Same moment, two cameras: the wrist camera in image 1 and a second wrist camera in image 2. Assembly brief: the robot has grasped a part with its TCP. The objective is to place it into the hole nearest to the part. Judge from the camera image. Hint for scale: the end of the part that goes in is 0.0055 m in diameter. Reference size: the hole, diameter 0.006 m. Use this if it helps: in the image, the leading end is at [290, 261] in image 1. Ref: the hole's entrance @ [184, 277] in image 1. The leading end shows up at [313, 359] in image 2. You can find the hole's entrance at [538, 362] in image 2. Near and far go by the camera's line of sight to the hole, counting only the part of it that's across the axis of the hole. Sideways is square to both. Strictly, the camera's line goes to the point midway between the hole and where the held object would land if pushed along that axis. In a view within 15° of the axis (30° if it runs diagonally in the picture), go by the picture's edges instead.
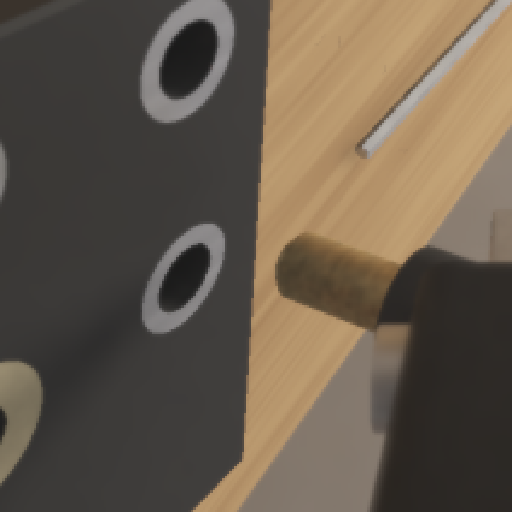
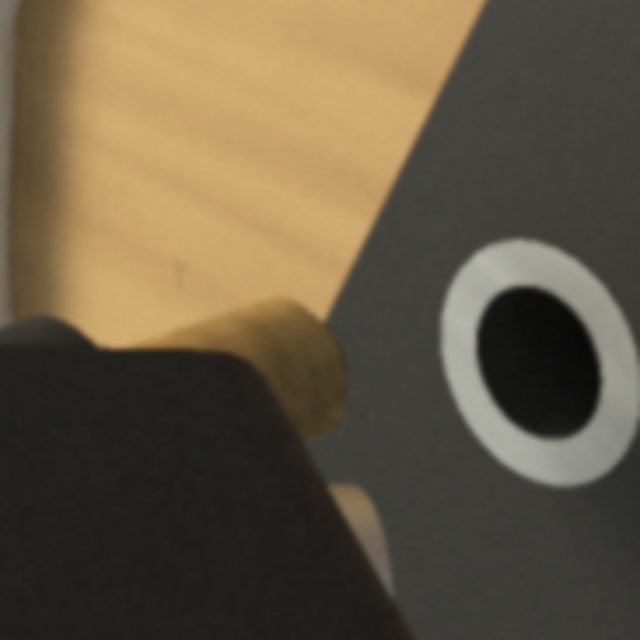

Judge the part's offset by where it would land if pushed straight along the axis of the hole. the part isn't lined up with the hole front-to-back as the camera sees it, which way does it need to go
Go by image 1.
forward, toward the camera

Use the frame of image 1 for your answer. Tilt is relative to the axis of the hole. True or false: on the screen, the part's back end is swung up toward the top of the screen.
True

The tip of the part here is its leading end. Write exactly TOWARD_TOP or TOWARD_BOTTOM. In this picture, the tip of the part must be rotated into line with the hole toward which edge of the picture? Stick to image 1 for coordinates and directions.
TOWARD_TOP

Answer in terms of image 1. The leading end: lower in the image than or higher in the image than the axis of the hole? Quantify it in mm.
4.7 mm higher

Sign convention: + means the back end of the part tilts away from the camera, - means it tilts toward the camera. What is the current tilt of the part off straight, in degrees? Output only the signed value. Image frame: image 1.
-6
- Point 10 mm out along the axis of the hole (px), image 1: [290, 332]
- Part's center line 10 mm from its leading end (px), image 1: [398, 302]
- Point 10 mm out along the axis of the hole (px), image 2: [341, 413]
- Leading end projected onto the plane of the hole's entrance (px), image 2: [438, 328]
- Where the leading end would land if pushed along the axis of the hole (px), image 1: [221, 227]
